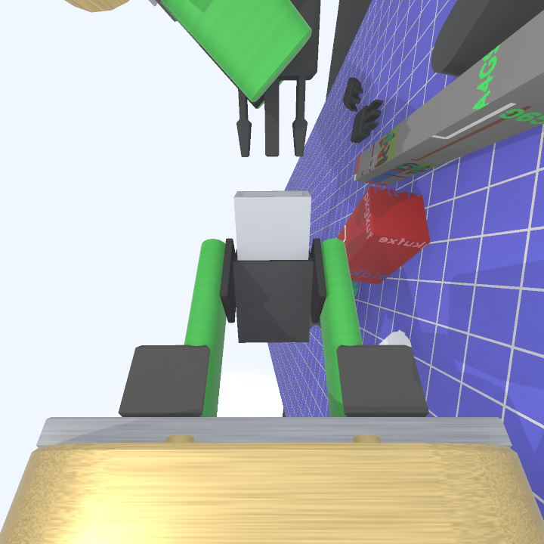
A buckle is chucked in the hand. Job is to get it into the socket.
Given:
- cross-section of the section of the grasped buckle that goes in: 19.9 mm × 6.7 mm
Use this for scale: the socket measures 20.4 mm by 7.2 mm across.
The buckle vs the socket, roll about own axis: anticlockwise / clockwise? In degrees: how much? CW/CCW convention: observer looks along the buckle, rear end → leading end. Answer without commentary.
0 deg
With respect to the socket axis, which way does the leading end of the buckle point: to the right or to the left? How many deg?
0 deg
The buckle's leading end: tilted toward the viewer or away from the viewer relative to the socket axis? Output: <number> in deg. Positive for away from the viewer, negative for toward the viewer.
0
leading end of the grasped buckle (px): [272, 156]
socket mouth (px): [272, 193]
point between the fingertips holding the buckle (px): [280, 78]
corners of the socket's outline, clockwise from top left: [241, 192], [303, 191], [306, 195], [239, 196]
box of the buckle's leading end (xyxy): [241, 154, 303, 157]
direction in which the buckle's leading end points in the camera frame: [0.01, 0.90, 0.43]
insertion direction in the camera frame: [0.01, 0.90, 0.43]
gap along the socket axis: 11.1 mm
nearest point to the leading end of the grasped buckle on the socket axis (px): [272, 156]
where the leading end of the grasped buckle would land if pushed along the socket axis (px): [272, 193]
